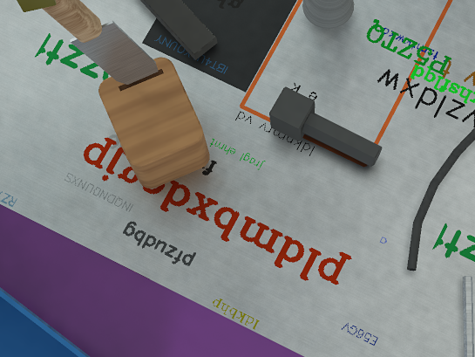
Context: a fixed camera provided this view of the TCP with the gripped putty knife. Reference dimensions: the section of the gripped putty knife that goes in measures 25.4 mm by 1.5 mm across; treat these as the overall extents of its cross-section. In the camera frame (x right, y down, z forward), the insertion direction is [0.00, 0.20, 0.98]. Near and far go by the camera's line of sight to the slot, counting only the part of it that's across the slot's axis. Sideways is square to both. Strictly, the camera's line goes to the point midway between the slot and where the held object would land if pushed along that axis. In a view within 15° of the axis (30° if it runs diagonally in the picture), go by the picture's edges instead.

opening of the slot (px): (141, 79)
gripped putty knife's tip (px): (142, 77)
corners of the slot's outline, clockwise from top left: (118, 86), (161, 68), (163, 73), (120, 91)
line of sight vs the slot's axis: 27.6°
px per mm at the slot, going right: 1.7
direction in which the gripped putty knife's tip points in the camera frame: [0.31, 0.19, 0.93]
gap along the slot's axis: 6.1 mm
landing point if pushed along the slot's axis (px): (144, 82)
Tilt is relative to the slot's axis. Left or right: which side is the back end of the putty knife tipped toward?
Left
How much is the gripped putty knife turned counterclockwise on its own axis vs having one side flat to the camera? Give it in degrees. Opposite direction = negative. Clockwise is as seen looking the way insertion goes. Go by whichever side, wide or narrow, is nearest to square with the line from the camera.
-30.3
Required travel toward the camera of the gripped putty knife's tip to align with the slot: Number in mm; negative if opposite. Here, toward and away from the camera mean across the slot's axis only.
-2.2
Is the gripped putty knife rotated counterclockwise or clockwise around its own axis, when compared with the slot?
clockwise
